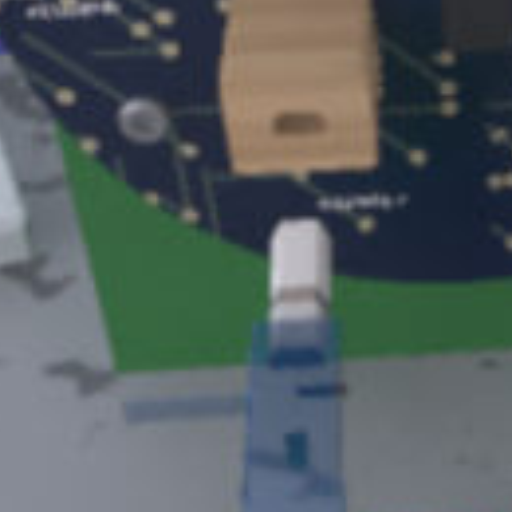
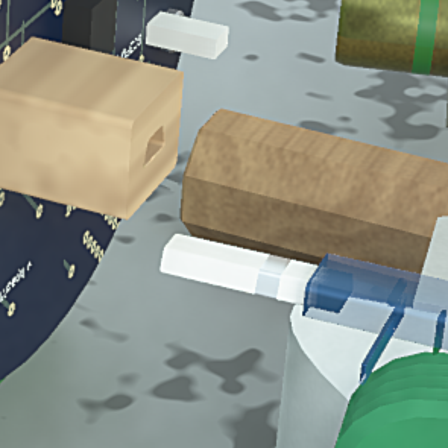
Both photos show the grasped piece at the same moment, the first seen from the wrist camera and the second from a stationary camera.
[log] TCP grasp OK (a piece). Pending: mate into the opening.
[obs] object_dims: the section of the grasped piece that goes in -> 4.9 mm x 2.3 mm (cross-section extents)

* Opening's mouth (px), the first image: [299, 124]
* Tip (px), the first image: [300, 230]
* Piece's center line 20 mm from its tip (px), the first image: [296, 380]
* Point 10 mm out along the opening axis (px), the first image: [294, 193]
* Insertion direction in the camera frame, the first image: [-0.10, -0.65, 0.75]
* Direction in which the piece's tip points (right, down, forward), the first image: [-0.13, -0.64, 0.76]
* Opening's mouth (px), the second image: [155, 144]
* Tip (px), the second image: [169, 250]
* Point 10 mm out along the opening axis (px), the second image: [257, 169]
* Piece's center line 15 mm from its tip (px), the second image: [323, 286]
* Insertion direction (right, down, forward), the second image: [-0.92, -0.23, 0.30]
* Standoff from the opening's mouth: 2.5 mm
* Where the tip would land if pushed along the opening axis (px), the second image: [144, 244]
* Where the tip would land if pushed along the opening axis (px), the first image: [301, 213]
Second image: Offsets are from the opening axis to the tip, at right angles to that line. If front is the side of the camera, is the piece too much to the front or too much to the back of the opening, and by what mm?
Too much to the back, 4.2 mm.
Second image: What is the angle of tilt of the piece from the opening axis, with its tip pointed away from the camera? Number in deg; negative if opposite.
-1
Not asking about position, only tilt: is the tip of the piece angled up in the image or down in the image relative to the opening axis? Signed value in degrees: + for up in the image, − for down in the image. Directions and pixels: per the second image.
-1
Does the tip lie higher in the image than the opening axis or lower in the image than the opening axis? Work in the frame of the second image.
Lower
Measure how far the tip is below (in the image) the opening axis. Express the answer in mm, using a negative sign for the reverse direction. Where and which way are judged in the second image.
9.2
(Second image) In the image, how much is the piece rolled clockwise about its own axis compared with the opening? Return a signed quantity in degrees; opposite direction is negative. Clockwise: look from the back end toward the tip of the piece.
2
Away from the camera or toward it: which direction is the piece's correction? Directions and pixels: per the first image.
Toward the camera.
